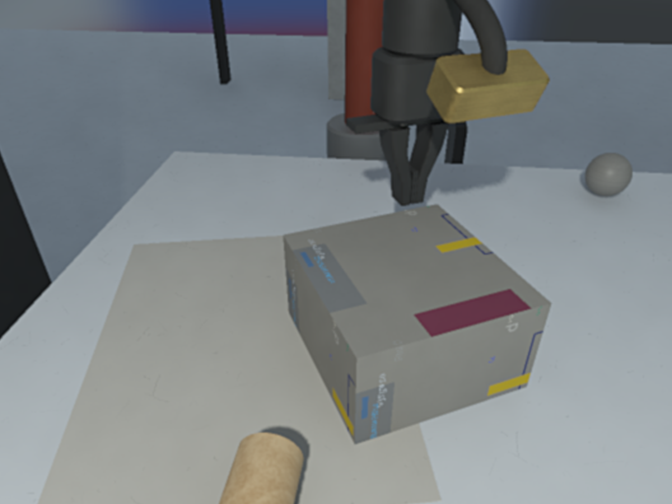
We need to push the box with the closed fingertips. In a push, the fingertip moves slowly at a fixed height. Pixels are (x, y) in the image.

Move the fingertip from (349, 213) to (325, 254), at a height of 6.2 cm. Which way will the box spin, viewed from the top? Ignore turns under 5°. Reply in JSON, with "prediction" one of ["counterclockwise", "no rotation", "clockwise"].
{"prediction": "counterclockwise"}
